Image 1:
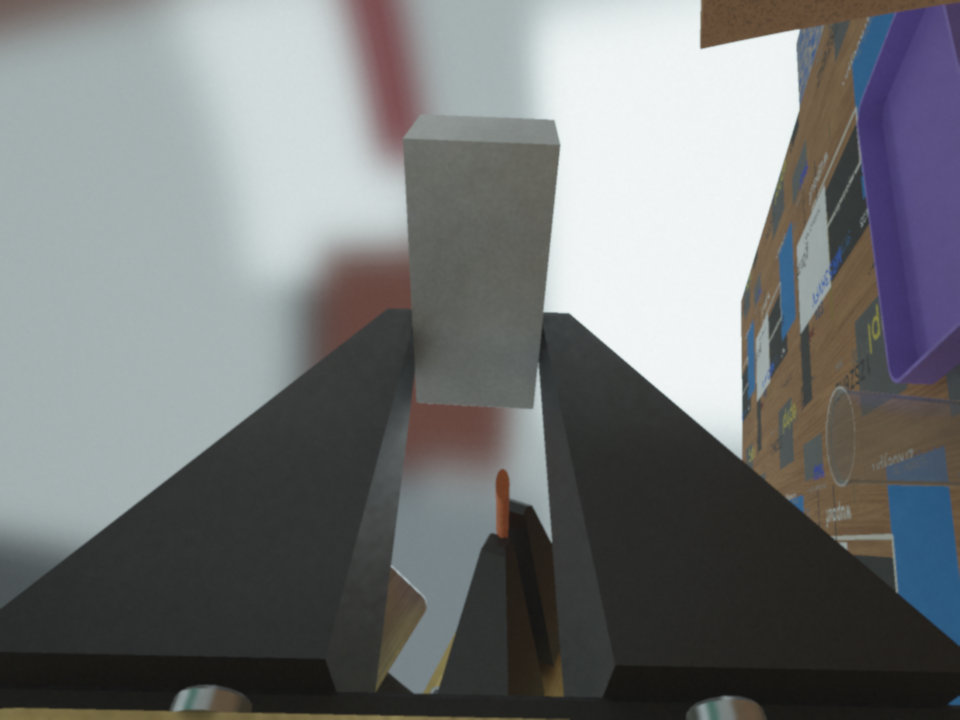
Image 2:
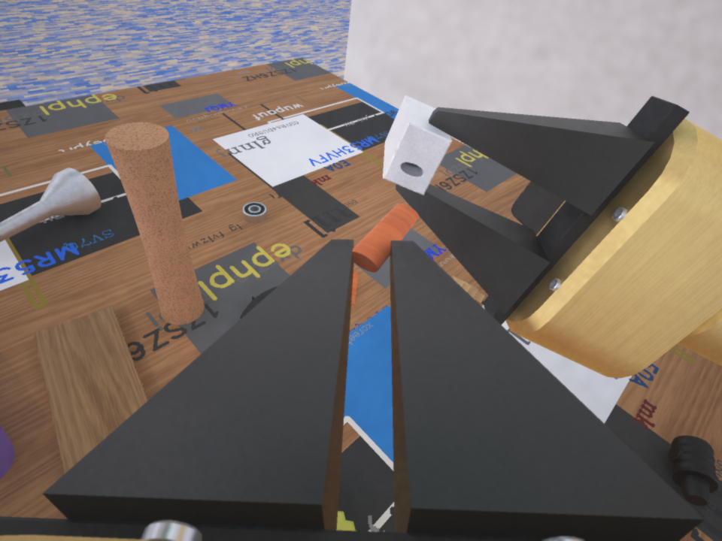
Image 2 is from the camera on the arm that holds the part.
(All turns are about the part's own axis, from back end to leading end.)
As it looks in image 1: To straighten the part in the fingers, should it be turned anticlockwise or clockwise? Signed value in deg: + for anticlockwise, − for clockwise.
-24
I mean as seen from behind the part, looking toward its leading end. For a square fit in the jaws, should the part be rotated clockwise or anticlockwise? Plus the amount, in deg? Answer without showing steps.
24° anticlockwise
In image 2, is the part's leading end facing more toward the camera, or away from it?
away
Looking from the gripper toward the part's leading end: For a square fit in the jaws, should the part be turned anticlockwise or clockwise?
anticlockwise
